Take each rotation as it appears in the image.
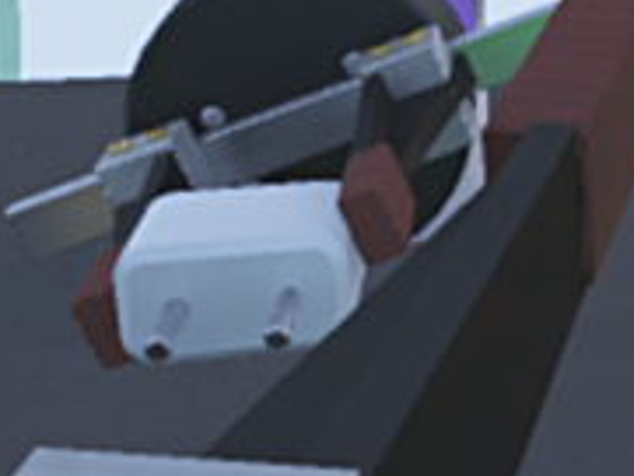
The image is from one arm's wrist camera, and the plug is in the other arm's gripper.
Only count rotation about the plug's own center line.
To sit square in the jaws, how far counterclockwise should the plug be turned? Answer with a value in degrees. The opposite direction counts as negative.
18.3
